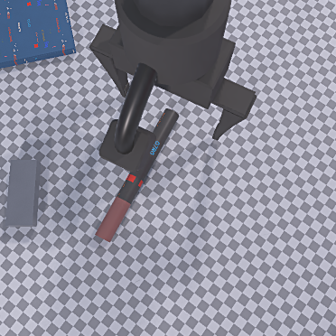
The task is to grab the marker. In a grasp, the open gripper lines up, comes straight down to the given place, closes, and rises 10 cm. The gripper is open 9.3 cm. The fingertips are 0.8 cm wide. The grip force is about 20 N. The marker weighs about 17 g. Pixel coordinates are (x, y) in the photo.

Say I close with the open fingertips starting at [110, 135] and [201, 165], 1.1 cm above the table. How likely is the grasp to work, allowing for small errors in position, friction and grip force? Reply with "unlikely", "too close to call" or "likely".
too close to call
